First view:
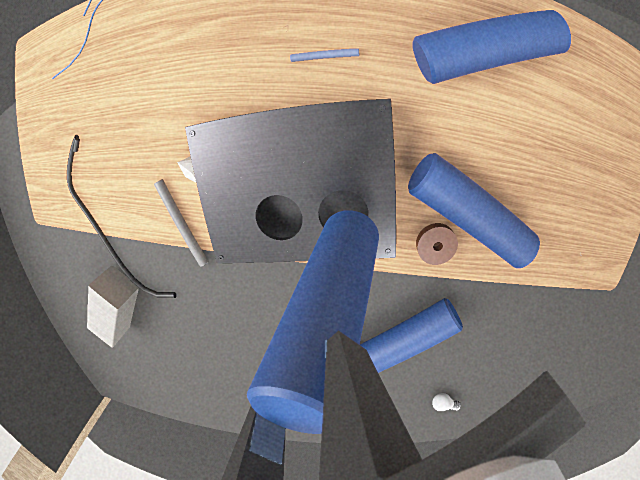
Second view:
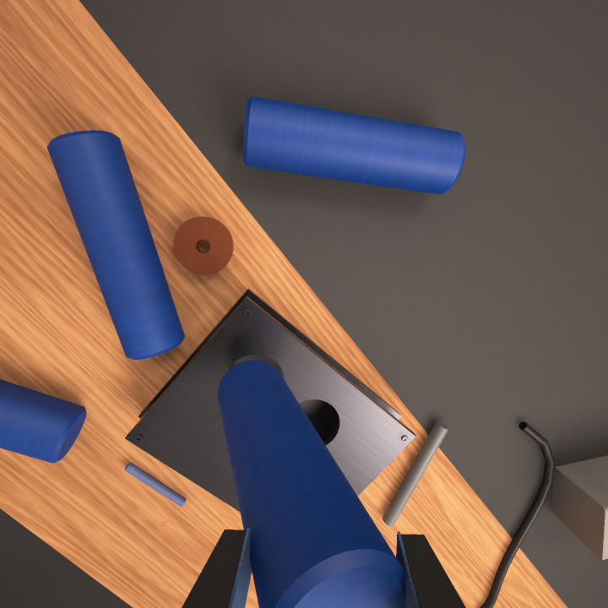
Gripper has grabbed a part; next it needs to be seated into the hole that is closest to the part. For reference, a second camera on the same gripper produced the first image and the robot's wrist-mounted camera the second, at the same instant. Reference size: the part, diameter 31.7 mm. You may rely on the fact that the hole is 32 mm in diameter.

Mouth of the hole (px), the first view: (343, 214)
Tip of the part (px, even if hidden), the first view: (351, 233)
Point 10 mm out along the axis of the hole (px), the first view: (342, 220)
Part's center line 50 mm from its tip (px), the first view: (332, 293)
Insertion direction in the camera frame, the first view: [0.12, -0.44, 0.89]
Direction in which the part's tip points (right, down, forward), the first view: [0.25, -0.55, 0.80]
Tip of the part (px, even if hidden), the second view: (250, 389)
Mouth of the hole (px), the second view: (255, 381)
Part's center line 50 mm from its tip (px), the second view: (275, 451)
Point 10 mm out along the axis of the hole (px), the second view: (255, 390)
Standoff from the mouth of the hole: 21.6 mm
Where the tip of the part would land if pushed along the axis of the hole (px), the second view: (251, 371)
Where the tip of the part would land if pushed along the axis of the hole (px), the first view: (352, 219)
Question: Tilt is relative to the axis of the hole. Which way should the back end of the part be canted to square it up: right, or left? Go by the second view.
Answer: It should be canted left.
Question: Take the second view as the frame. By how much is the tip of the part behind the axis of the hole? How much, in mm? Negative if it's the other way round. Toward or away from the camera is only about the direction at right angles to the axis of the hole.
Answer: -6.2
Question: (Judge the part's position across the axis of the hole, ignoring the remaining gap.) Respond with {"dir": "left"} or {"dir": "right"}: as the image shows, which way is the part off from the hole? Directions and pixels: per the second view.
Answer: {"dir": "left"}
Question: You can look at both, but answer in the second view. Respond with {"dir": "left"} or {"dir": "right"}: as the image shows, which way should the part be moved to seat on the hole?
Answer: {"dir": "right"}
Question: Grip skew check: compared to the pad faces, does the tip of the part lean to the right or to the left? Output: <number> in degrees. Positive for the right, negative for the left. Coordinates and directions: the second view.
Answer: -20.5
